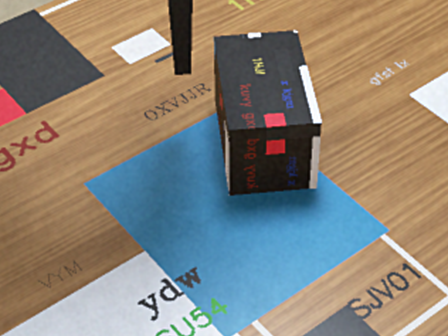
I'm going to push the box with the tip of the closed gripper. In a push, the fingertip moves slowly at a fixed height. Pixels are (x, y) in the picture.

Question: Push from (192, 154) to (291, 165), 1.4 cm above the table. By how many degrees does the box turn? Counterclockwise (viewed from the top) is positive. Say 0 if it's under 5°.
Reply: 42
